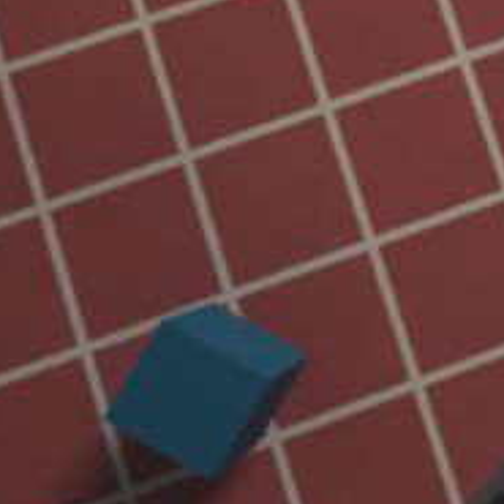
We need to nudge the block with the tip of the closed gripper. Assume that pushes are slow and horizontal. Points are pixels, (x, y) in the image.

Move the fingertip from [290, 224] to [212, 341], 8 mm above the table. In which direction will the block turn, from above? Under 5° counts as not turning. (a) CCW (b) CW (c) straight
a
